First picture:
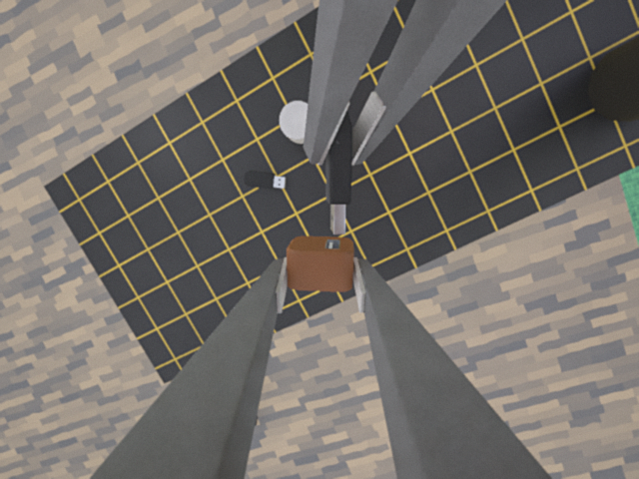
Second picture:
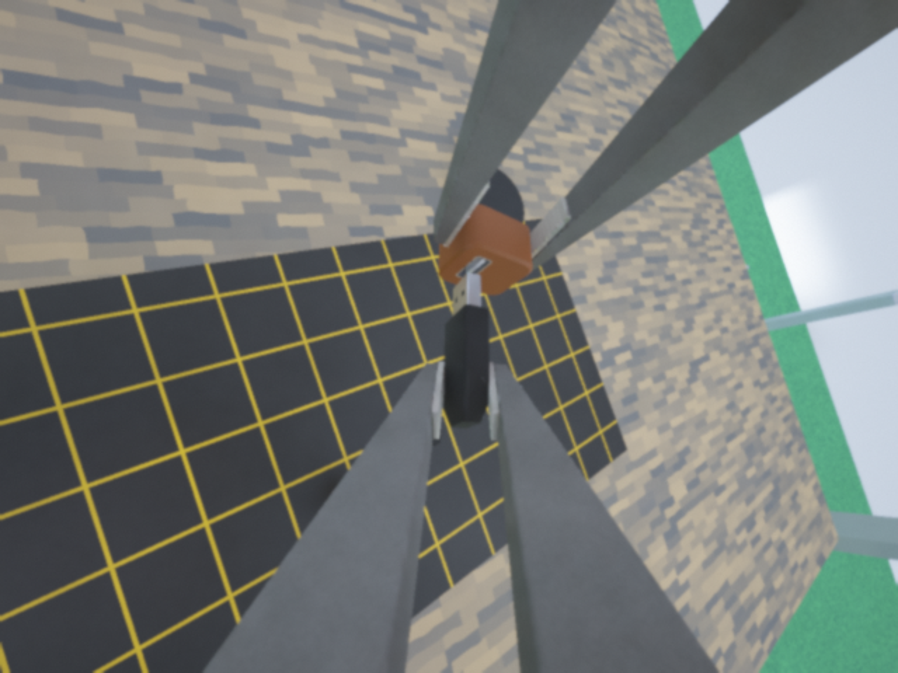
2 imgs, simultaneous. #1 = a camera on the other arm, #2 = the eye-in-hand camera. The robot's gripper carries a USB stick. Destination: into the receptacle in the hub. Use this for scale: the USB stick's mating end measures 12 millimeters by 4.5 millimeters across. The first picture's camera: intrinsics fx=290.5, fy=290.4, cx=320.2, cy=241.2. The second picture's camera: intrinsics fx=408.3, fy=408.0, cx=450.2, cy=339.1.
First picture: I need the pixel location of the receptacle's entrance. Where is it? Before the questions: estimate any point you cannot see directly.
[333, 244]
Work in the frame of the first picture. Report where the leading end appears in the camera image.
[337, 231]
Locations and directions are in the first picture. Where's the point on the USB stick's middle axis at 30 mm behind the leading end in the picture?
[338, 155]
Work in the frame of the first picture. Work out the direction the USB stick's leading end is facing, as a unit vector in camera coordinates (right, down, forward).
[0.01, 0.97, 0.23]
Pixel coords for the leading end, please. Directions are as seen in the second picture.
[466, 282]
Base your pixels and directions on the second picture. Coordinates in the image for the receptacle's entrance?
[473, 268]
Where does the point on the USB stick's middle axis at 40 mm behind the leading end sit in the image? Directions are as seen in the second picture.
[465, 405]
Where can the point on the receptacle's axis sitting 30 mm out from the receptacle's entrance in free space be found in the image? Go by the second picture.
[474, 354]
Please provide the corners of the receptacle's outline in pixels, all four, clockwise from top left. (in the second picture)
[456, 275], [478, 256], [491, 261], [469, 279]
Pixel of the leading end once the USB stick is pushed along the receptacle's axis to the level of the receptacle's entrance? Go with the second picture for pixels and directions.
[466, 269]
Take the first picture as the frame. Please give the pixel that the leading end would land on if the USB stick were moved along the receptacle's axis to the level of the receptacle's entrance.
[337, 243]
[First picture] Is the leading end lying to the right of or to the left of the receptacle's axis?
right
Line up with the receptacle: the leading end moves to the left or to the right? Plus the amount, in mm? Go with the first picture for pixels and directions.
left, 2 mm
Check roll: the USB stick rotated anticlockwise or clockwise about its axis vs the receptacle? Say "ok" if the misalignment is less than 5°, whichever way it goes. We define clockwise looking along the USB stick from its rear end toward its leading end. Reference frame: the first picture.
anticlockwise
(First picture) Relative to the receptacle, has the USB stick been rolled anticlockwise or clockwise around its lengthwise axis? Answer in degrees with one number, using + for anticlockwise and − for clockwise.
9
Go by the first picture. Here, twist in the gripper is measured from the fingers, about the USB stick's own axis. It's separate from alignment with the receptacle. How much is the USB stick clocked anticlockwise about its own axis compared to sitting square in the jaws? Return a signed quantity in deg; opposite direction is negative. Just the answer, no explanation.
-24
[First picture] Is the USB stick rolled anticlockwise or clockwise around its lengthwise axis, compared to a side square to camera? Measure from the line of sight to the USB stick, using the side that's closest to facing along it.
anticlockwise
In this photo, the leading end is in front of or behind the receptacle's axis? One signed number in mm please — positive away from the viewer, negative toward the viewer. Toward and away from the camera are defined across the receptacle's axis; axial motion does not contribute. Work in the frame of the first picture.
2
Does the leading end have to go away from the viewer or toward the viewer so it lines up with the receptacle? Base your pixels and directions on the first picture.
toward
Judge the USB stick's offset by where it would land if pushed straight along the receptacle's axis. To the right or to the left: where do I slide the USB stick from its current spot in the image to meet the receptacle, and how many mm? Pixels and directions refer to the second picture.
To the right, 2 mm
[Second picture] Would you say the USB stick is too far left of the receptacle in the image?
Yes
